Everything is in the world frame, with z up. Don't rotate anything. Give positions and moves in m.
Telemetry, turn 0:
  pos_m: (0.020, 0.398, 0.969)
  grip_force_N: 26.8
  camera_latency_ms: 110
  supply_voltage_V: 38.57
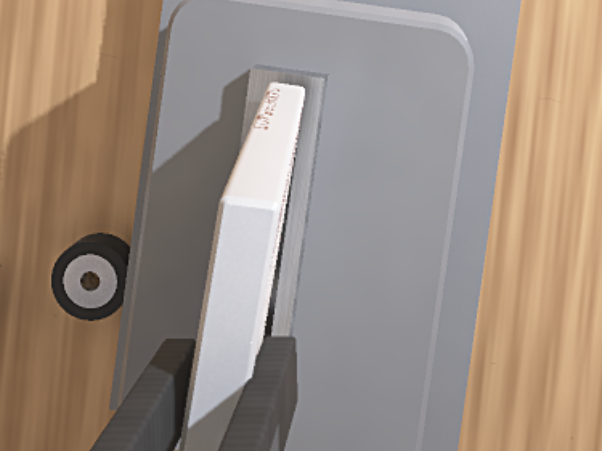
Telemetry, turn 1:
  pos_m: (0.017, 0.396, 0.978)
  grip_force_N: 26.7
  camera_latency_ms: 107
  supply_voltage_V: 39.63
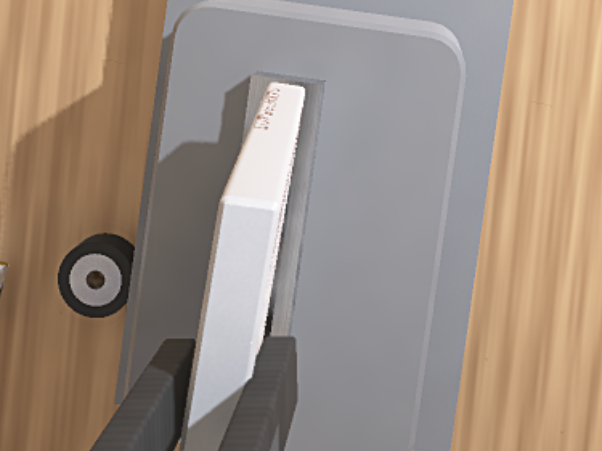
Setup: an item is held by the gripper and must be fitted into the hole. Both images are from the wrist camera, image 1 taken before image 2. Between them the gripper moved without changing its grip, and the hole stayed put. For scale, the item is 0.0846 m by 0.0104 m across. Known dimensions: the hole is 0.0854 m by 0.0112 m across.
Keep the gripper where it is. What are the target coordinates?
(0.017, 0.396, 0.978)
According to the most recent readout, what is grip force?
26.7 N
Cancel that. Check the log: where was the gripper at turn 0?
(0.020, 0.398, 0.969)
